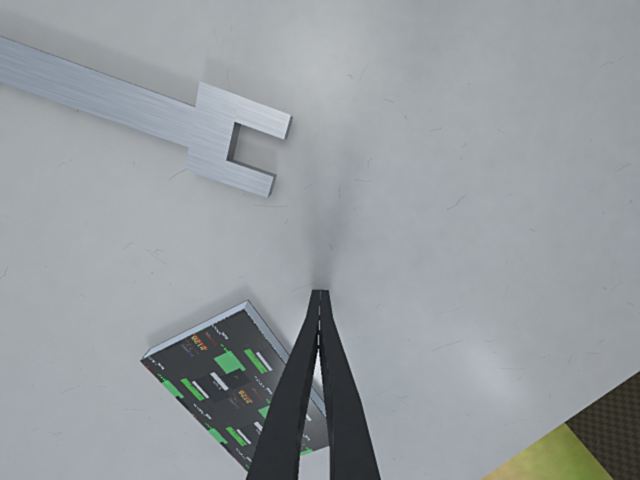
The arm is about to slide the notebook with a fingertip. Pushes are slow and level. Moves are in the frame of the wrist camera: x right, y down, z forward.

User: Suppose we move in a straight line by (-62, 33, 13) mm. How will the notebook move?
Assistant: It slides, and turns counterclockwise by about 20° (seen from above).
